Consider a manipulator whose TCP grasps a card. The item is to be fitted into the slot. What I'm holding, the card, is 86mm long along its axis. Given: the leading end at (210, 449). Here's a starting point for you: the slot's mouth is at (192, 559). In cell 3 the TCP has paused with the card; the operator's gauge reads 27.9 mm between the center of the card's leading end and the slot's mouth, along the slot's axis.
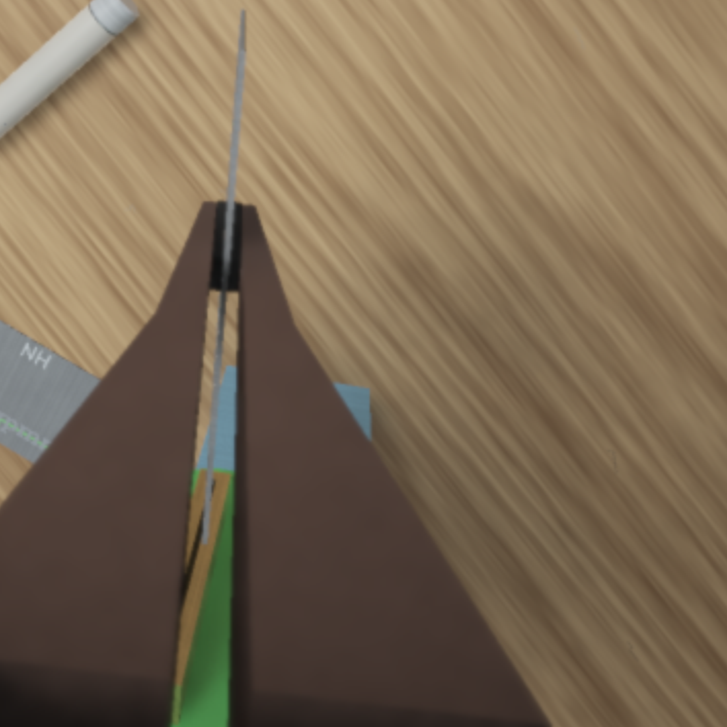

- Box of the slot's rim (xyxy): [161, 480, 216, 663]
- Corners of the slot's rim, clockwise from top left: (210, 480), (216, 481), (169, 663), (161, 661)
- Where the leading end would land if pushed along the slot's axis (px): (201, 565)
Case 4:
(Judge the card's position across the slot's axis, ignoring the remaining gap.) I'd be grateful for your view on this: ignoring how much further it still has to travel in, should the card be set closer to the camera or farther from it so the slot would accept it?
farther
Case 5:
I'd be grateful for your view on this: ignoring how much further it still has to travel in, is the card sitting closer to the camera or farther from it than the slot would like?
closer
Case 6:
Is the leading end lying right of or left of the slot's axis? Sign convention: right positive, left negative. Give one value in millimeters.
2.0
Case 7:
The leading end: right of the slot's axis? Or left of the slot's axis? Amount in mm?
Right, 2.0 mm
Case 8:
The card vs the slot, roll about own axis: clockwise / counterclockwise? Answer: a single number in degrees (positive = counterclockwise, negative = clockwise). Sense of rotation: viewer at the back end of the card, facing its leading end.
8
